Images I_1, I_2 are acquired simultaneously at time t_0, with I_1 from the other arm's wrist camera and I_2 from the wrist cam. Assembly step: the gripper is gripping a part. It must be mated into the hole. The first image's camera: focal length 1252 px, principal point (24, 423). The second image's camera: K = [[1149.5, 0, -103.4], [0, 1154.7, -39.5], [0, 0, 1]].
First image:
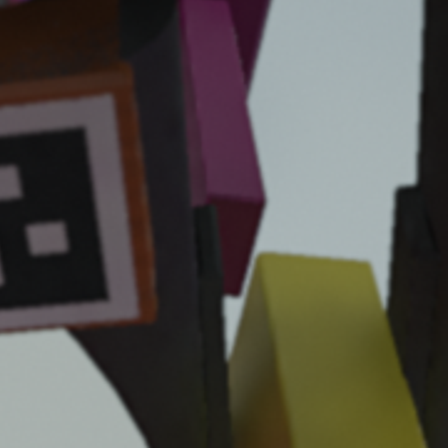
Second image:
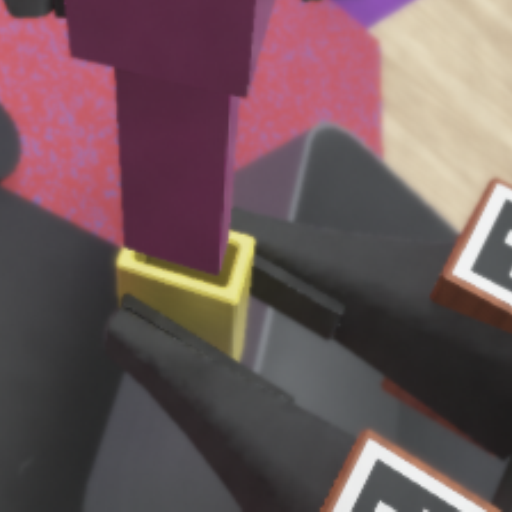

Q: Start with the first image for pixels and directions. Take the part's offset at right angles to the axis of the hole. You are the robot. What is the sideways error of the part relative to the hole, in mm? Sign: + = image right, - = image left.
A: -4.9 mm
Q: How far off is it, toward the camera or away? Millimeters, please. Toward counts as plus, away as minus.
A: +1.9 mm
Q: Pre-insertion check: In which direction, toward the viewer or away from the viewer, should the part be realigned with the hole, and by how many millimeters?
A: Away from the viewer, 1.9 mm
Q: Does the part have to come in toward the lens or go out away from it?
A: out
